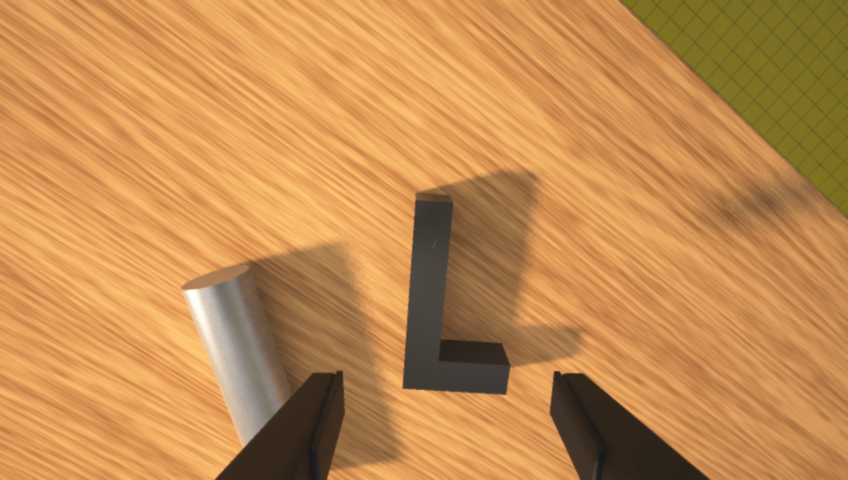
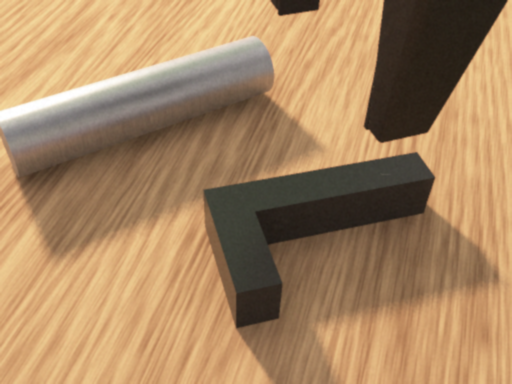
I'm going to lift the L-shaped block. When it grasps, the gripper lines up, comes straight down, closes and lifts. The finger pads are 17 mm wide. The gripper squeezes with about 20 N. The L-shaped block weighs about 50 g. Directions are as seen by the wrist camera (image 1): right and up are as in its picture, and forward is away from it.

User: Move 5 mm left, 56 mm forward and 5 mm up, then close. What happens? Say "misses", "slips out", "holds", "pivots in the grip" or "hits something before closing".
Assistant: misses

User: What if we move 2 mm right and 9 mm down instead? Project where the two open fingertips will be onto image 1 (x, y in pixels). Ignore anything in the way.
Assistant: [349, 418] and [556, 418]

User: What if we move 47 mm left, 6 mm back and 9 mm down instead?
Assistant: [193, 427] and [410, 427]
